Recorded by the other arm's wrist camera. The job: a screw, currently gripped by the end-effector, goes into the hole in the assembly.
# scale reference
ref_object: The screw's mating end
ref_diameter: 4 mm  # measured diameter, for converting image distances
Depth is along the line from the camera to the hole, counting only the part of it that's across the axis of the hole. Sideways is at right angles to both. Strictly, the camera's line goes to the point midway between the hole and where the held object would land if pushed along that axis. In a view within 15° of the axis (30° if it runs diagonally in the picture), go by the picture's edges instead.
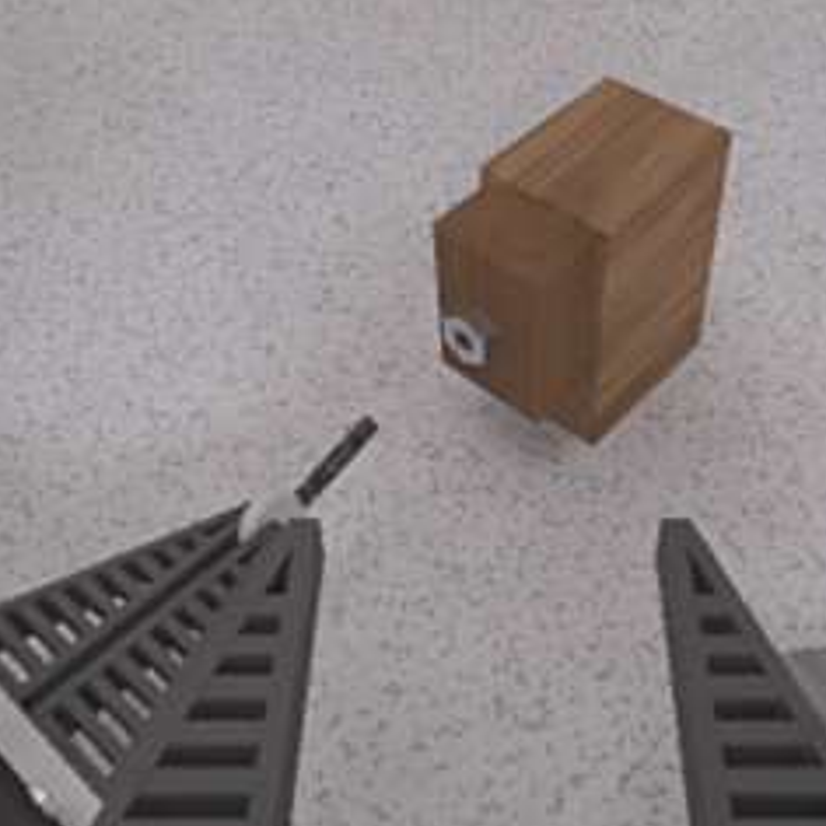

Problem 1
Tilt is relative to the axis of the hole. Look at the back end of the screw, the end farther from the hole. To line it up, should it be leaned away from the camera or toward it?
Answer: Toward it
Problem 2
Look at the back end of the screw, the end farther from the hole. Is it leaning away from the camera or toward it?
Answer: Away
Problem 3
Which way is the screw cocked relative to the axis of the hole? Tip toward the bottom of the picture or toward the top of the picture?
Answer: Up
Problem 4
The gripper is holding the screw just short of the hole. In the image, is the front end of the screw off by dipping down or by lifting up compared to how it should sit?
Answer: up
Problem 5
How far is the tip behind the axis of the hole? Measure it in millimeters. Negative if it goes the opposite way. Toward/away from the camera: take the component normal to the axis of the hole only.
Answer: -2
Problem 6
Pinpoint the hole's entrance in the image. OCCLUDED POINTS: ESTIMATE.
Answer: [463, 341]
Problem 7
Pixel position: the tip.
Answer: [372, 421]
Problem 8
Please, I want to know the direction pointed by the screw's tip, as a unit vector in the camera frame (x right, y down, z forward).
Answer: [0.60, -0.67, 0.43]
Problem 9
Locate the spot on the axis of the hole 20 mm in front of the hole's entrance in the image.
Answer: [386, 403]
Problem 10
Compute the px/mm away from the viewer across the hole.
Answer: 2.6
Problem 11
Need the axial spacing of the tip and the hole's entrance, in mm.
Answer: 25
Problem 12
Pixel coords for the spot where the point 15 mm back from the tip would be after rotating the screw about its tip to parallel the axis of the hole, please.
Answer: [307, 474]
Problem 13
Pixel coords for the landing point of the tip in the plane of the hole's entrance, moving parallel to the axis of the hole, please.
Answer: [470, 341]
